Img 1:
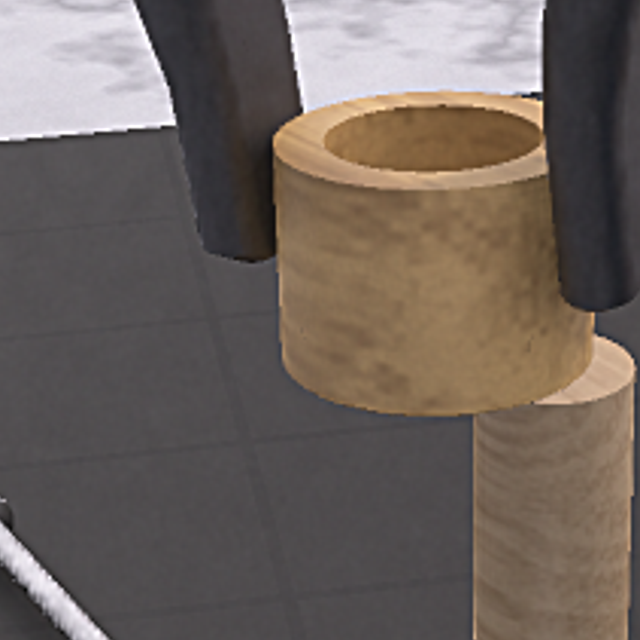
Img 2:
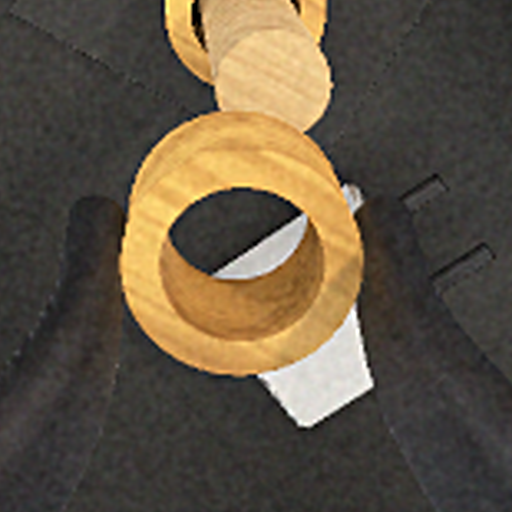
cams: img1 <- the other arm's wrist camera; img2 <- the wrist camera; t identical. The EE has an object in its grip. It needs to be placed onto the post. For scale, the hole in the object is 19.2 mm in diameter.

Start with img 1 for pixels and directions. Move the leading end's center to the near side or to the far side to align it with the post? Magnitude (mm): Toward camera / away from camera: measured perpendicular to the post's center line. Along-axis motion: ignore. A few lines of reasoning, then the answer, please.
Img 1: leading end at [437, 353], post at [553, 365]
Img 2: leading end at [235, 212], post at [273, 87]
Let g be the gap along the axis, d the offset away from img 1's camera, and s the offset to the right in img 1
s ≈ -10.8 mm
In img 1 it looks 0.9 mm out along the axis: 0.89 g + 0.46 d + 0.01 s = 0.9
In img 2 it looks 13.8 mm out along the axis: 0.28 g - 0.96 d - 0.02 s = 13.8
Solving: g = 7.3 mm, d = -12.0 mm
Answer: 12.0 mm to the far side
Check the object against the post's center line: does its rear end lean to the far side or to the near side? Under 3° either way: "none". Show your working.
If it were straight, the object would be seen about 63° from end-on
It's seen about 67° from end-on
Its rear end leans 67 - 63 = 4° to the far side, so its leading end points to the near side
Answer: far side
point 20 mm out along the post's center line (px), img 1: [555, 171]
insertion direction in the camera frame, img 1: [0.04, 0.90, 0.42]
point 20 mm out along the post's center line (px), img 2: [290, 131]
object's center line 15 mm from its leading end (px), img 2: [240, 251]
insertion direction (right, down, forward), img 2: [-0.03, -0.38, 0.93]
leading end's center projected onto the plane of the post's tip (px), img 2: [232, 193]
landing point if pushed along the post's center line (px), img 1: [438, 426]
